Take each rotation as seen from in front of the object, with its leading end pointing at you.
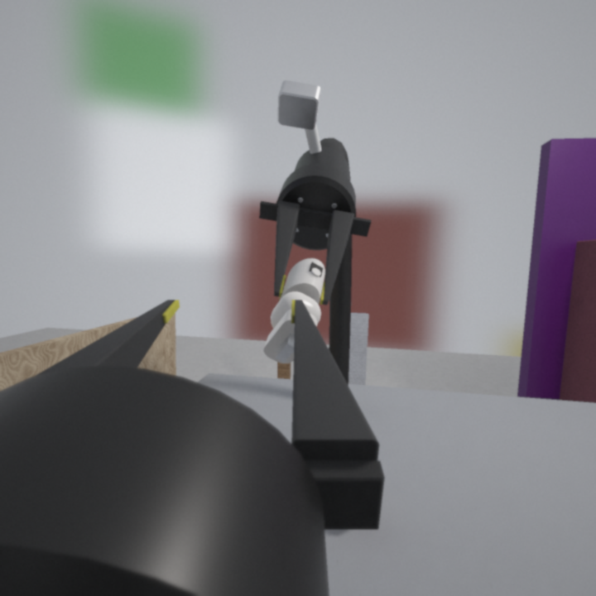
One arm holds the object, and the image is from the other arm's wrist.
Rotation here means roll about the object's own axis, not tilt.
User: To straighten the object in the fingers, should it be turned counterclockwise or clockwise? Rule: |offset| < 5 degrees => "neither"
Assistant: counterclockwise

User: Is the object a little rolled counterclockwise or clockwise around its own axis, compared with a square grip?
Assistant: clockwise
